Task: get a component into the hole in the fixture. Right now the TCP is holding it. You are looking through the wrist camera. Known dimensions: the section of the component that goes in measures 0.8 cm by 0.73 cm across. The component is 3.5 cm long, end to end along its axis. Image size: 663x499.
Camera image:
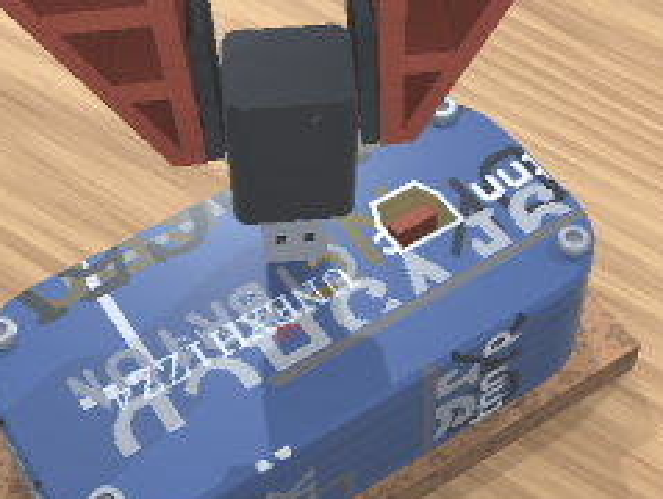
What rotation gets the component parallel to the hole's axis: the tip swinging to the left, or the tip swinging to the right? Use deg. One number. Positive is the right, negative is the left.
3

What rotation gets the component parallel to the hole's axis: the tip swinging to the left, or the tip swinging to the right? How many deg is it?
Right, 3°

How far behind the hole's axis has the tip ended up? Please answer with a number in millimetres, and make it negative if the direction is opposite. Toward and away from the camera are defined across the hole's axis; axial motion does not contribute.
-5

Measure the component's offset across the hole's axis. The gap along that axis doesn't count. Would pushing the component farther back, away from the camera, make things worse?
No

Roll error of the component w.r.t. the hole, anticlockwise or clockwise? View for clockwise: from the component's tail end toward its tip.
Clockwise

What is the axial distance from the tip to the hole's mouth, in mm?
2 mm

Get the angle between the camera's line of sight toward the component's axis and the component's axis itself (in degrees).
31°

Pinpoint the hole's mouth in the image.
(412,214)

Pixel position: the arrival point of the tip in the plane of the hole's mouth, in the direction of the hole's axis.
(294,246)

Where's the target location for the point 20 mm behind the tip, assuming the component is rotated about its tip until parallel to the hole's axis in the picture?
(282,126)

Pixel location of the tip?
(293,236)

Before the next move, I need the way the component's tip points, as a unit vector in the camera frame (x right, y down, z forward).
[-0.02, 0.48, 0.88]

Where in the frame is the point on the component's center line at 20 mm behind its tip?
(290,146)

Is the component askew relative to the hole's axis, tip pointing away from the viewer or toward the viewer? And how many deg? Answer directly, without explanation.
Away, 8°

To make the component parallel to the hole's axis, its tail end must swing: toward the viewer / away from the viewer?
Away

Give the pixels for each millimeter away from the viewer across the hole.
5.9

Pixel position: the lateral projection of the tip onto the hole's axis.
(412,204)
